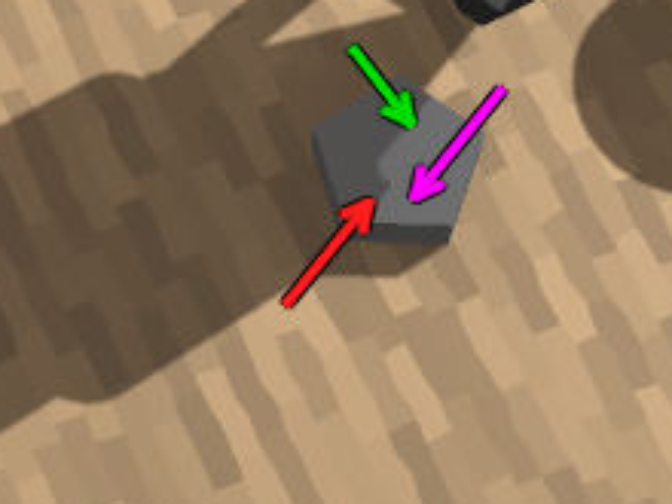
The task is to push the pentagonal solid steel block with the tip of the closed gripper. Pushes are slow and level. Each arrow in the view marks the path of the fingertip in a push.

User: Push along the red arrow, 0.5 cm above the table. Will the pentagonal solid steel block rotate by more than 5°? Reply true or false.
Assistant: false
